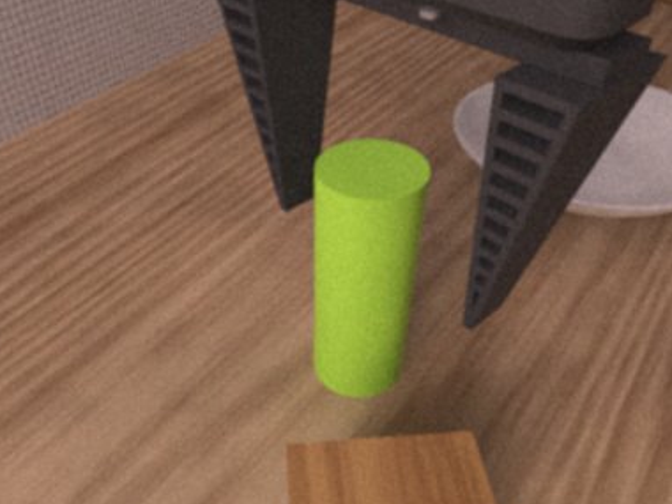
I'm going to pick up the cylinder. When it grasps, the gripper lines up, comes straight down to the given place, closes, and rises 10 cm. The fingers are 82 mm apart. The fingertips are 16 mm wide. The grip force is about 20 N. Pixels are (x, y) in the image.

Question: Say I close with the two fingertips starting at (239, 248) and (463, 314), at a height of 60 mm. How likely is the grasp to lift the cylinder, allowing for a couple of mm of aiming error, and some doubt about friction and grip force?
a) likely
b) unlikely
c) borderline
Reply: c
